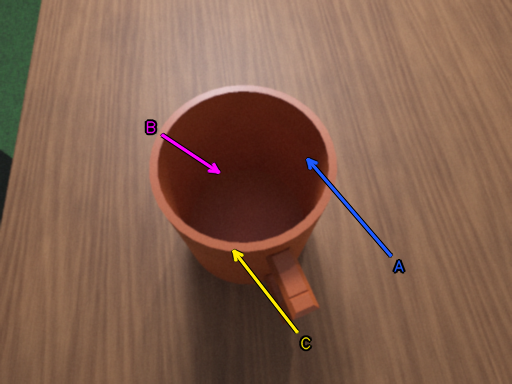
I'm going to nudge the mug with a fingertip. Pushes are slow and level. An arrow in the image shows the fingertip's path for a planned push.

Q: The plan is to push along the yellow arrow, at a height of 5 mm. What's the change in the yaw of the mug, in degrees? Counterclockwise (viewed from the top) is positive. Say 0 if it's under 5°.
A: -25
